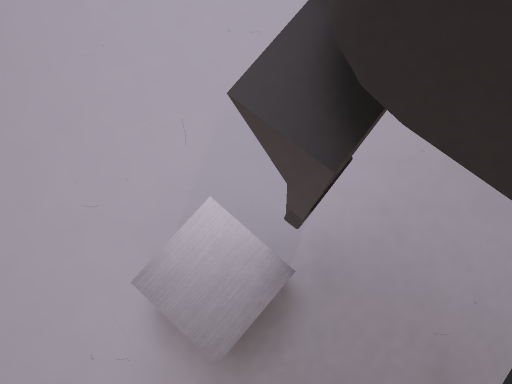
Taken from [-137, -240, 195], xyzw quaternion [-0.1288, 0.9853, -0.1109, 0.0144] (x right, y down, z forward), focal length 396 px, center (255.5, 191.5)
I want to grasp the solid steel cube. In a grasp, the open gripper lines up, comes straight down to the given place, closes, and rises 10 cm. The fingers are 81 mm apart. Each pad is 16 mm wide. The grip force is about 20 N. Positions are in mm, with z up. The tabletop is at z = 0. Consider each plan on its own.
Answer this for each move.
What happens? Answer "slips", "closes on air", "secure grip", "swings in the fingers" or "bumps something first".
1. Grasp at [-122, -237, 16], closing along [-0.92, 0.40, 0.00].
secure grip
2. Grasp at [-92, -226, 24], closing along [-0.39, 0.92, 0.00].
slips
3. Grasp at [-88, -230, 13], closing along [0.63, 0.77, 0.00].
bumps something first
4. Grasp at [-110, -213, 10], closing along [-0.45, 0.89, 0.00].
slips
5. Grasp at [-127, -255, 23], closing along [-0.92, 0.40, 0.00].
secure grip
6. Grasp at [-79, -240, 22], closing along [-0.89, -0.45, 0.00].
bumps something first
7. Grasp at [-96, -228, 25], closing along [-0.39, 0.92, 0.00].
slips
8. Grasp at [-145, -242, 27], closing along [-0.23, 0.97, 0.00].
slips
